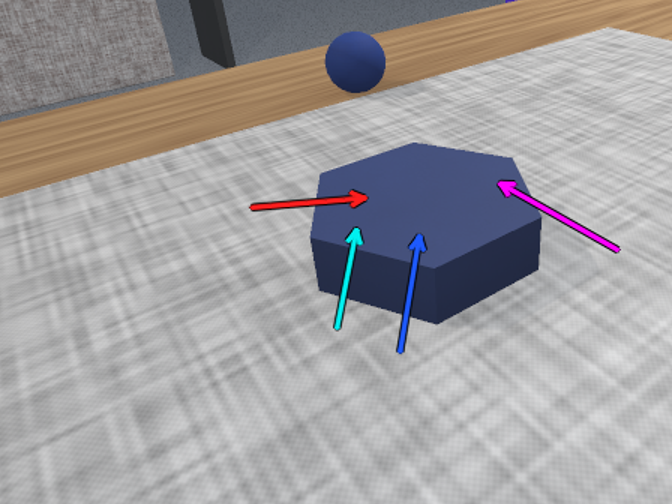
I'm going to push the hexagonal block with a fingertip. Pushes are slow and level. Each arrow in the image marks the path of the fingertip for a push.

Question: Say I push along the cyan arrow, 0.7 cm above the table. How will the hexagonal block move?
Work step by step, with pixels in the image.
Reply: The push goes from (337, 327) to (356, 230).
In the image, it goes mostly up.
The center of mass is at (423, 219).
The push's line passes left of the center of mass.
Pushing up, left of the center of mass, turns it clockwise.
Answer: It slides, and turns clockwise by about 40° (seen from above).
